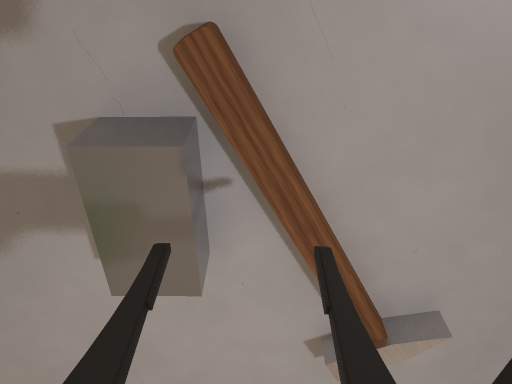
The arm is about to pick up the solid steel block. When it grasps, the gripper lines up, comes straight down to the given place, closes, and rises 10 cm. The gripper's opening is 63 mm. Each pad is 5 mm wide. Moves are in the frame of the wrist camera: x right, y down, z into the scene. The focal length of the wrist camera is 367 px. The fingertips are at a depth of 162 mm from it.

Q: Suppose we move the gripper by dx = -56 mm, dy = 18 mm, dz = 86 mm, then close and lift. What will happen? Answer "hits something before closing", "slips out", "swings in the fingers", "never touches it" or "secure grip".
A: swings in the fingers

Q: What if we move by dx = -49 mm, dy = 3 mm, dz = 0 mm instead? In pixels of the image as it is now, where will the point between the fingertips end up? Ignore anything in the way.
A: (132, 254)
